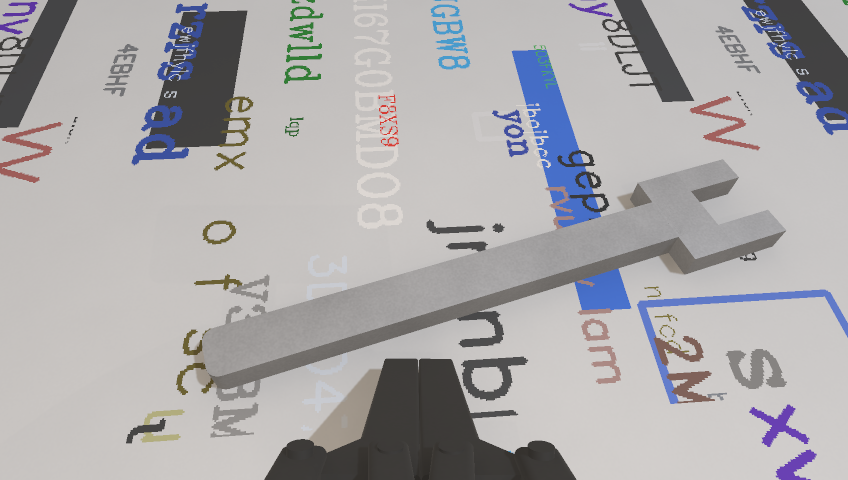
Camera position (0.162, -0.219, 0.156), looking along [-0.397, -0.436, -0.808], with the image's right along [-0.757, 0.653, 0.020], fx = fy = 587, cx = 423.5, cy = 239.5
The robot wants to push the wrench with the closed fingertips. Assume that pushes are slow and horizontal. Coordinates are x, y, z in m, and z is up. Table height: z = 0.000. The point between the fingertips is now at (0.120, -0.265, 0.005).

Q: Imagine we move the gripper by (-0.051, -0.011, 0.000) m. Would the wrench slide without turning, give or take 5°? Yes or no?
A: No

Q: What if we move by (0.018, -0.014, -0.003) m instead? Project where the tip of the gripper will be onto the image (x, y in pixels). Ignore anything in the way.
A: (335, 388)
